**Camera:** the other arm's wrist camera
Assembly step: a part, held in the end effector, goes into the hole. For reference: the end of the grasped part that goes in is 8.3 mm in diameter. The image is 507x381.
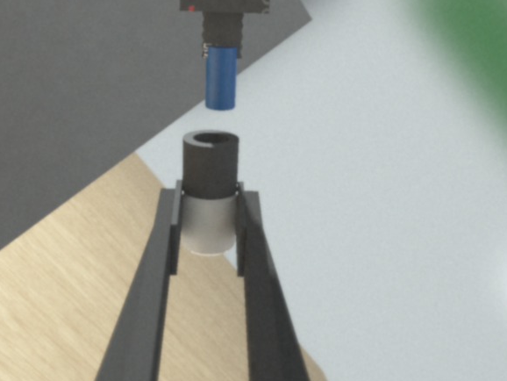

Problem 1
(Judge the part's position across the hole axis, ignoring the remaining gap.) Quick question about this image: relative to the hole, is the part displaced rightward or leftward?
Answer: It's displaced rightward.
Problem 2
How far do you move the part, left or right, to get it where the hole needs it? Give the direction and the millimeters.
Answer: 2.2 mm left
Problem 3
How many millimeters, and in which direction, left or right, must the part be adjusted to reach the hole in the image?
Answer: 2.2 mm, left
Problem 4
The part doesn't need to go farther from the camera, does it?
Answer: No, it doesn't.
